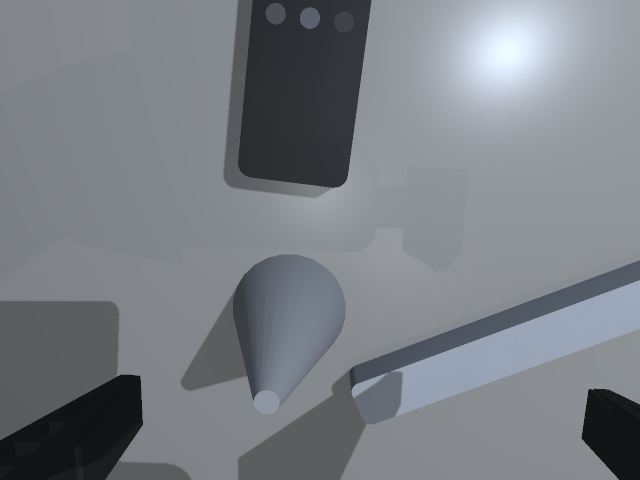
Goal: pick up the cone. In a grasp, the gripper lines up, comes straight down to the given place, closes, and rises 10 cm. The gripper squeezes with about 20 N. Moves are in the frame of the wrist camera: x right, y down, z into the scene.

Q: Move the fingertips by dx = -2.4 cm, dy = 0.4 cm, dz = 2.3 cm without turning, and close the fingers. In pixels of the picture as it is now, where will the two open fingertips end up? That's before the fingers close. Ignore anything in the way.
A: (90, 383) and (450, 394)

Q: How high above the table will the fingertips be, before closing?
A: 6.7 cm

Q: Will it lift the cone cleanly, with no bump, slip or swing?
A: Yes
